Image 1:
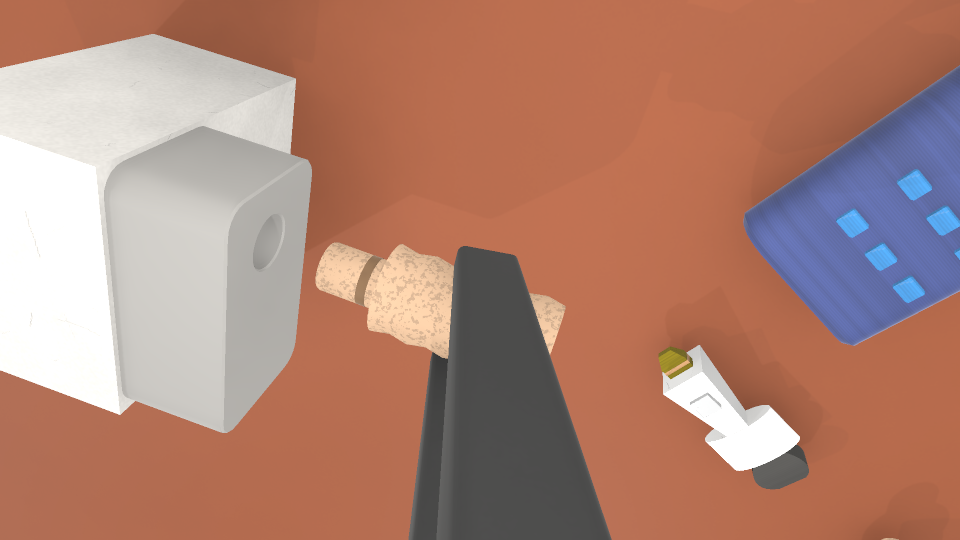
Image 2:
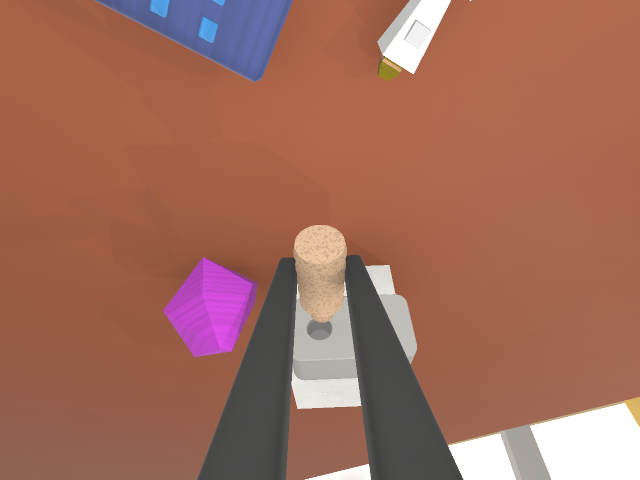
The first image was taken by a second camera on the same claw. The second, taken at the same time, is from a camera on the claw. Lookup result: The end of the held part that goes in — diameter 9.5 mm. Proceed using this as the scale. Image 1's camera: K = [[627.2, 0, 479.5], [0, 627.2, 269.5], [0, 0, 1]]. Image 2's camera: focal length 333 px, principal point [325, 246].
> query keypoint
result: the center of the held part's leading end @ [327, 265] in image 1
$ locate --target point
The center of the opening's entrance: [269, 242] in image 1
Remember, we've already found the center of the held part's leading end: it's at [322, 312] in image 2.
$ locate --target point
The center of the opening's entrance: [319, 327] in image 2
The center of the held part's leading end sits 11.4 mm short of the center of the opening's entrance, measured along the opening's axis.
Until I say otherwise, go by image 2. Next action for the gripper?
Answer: Swing the held part's back end 2° farther from the camera, pivoting on its tip. Move the held part 1 mm left and 1 mm closer to the camera. Then slide it straight in.
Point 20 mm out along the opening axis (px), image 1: [369, 276]
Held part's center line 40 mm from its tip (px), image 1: [529, 339]
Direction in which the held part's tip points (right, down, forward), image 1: [-0.94, -0.33, 0.11]
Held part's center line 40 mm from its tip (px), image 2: [320, 251]
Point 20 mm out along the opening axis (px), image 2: [318, 303]
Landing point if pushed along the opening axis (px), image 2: [322, 325]
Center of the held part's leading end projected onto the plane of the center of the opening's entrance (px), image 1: [271, 246]
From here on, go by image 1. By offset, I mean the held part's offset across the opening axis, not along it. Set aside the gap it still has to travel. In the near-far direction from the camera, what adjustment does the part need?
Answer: Move it nearer the camera.
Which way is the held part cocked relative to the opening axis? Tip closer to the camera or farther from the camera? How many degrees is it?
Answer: Farther, 2°
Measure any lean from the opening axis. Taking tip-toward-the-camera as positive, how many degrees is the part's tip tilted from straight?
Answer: -2 degrees
